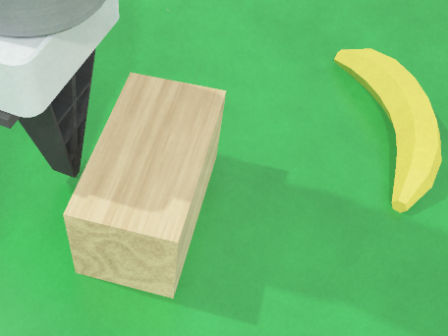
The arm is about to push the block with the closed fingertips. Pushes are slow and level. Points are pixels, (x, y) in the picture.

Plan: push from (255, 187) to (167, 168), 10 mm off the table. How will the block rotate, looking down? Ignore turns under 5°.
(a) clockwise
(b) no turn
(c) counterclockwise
c

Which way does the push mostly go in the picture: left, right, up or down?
left
